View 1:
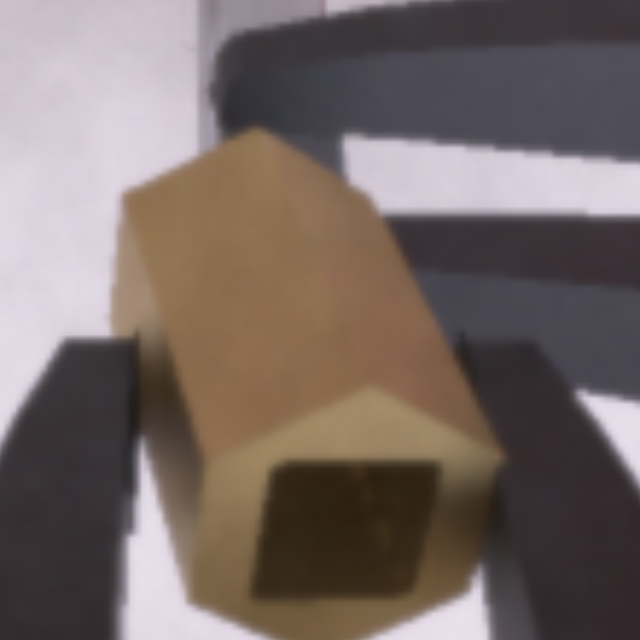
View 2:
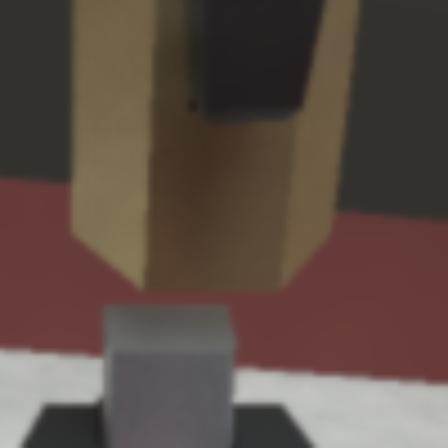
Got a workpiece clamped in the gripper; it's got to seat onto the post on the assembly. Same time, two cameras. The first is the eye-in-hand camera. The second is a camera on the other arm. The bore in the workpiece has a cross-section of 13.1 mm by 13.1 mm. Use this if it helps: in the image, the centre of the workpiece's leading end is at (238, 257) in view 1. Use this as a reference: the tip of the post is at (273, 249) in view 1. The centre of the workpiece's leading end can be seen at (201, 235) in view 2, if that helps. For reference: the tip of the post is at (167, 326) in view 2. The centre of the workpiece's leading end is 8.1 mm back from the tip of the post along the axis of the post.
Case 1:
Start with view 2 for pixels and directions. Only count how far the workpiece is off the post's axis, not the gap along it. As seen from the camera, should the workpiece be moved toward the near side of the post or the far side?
near

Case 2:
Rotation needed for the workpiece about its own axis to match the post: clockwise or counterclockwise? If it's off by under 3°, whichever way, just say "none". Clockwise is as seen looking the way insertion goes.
none

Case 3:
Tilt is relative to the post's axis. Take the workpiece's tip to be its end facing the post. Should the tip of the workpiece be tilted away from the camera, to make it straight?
No

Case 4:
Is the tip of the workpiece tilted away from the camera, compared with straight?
Yes
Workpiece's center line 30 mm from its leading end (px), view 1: (314, 455)
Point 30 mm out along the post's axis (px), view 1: (284, 435)
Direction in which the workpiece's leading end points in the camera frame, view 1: [-0.19, -0.60, 0.77]
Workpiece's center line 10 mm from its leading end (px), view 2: (207, 142)
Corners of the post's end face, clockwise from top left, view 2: (103, 303), (226, 303), (237, 350), (104, 350)
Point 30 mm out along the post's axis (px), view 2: (176, 17)
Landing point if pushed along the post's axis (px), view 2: (199, 312)
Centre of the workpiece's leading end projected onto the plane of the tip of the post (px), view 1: (236, 212)
